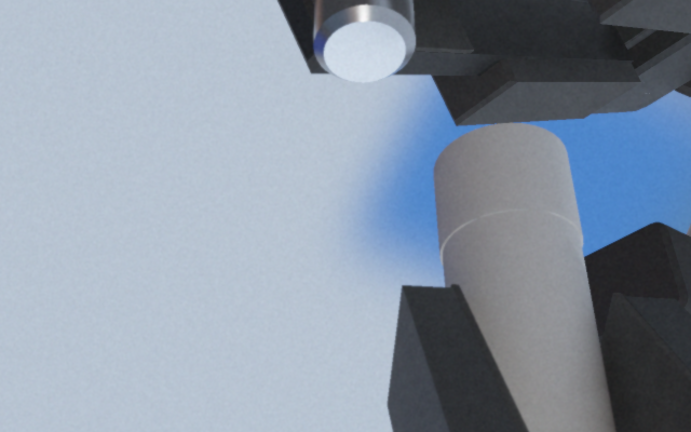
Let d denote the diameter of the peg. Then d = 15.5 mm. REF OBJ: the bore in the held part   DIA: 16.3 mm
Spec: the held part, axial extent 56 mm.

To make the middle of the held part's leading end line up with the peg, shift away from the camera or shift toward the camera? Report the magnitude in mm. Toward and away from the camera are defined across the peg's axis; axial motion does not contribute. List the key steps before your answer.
Leading end at (499, 166), peg at (364, 53)
Gap along the axis ≈ 2.6 mm
Pushed straight on, it lands at (497, 154)
Its miss has a component of 116.9 px away from the camera
Scale that way ≈ 4.24 px/mm
Offset = 116.9 / 4.24 = 27.6 mm
Answer: 27.6 mm toward
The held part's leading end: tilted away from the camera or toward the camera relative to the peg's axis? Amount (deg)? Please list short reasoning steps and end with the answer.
If it were straight, the held part would be seen about 52° from end-on
It's seen about 51° from end-on
Its back end leans 52 - 51 = 1° toward the camera, so its leading end points away from the camera
Answer: 1° away
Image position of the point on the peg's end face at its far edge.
(369, 81)
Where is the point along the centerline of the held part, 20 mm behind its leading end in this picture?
(511, 263)
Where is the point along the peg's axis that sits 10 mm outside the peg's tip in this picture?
(365, 102)
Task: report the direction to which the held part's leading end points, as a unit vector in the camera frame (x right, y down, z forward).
[0.04, -0.85, 0.52]
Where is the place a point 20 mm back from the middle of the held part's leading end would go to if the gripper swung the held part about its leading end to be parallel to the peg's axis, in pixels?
(511, 264)
